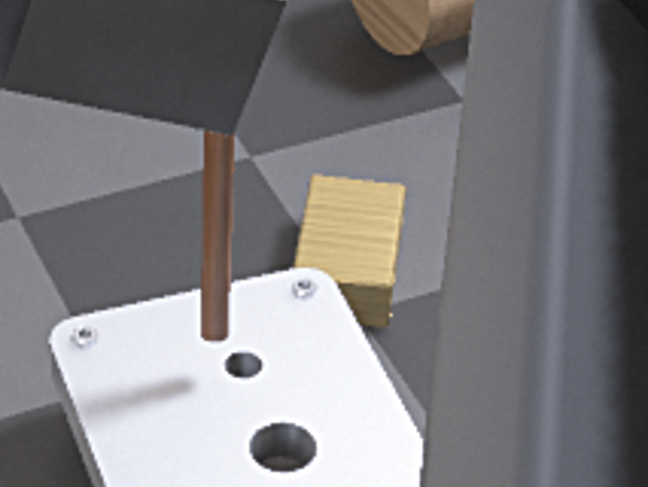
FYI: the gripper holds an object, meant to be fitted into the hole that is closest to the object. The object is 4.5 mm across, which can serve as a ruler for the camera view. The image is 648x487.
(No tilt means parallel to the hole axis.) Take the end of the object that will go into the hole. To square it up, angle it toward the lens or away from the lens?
Away from the lens
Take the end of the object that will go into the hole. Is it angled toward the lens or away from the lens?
Toward the lens
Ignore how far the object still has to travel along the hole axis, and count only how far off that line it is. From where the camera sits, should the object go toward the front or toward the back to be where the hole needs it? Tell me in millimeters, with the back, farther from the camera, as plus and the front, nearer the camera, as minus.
+1.9 mm
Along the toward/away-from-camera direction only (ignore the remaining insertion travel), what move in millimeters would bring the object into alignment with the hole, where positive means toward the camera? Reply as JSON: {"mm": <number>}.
{"mm": -1.9}
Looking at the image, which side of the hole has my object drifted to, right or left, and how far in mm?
Left, 4.6 mm
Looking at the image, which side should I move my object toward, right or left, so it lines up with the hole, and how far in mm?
Right, 4.6 mm
